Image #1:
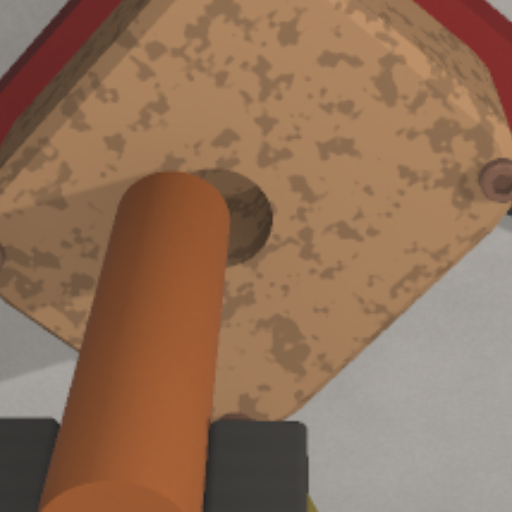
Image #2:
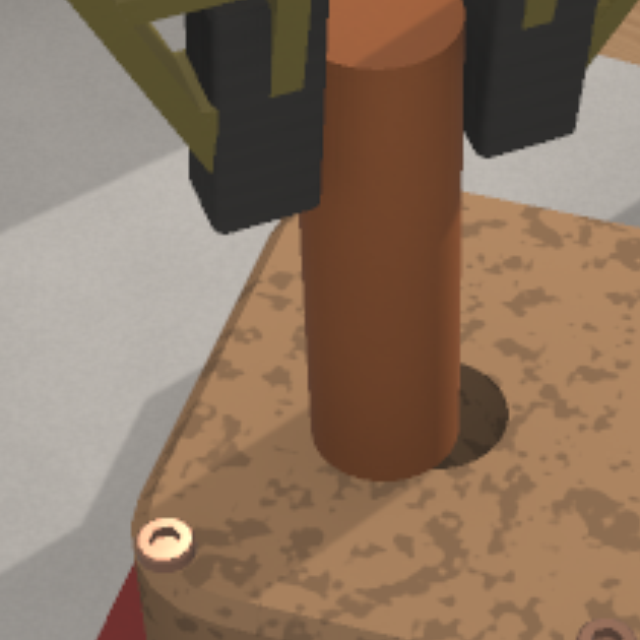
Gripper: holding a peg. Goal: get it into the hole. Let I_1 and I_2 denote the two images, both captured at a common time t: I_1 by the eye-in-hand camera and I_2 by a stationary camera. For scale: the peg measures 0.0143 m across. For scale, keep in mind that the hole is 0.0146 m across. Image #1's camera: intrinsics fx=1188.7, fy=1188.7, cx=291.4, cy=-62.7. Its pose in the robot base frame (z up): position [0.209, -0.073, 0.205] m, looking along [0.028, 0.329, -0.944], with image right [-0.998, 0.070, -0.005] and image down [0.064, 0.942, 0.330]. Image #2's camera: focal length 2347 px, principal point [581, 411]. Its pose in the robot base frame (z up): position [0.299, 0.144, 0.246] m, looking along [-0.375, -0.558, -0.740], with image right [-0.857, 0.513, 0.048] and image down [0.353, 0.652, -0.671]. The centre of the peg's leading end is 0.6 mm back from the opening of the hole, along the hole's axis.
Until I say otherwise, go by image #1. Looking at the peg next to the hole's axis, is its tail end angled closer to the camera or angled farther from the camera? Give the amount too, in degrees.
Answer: 0°
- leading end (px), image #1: [173, 221]
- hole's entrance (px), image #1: [214, 219]
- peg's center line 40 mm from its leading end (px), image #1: [130, 458]
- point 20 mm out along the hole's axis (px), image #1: [202, 319]
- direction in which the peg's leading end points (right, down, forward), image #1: [0.01, -0.33, 0.94]
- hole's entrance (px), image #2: [434, 413]
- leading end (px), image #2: [385, 425]
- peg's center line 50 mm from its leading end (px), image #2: [376, 14]
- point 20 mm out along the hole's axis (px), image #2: [434, 266]
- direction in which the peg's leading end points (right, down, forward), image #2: [-0.05, 0.67, 0.74]
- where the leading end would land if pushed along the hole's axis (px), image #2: [385, 429]
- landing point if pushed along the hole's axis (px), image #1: [173, 218]
